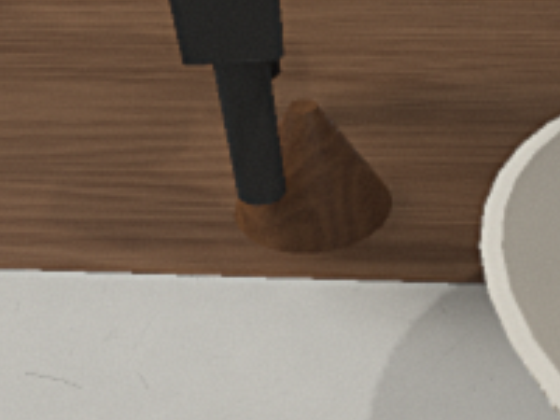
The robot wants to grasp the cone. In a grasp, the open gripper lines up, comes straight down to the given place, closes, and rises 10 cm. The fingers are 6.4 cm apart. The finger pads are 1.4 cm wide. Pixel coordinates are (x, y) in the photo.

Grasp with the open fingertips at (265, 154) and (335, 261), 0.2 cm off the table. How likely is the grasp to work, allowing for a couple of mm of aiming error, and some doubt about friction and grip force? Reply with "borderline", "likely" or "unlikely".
borderline
